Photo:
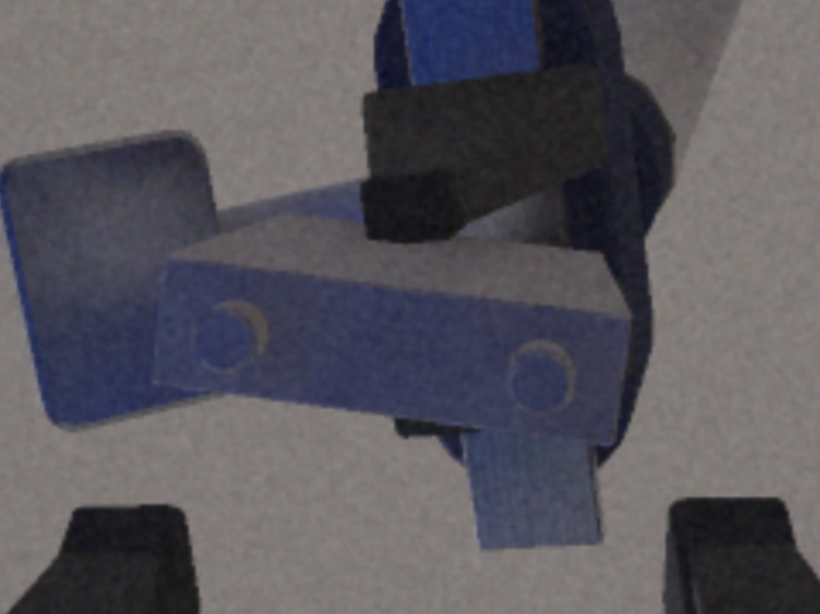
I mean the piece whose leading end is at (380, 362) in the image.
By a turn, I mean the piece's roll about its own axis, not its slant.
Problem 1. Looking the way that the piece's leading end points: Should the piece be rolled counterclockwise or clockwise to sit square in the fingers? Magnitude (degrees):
Clockwise, 15°
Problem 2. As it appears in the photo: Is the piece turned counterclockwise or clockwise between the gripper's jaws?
Clockwise
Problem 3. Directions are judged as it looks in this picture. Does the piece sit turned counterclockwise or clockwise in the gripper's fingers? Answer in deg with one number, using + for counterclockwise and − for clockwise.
-15
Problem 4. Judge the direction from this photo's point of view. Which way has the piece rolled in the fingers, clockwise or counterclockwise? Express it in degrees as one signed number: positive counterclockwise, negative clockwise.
-15
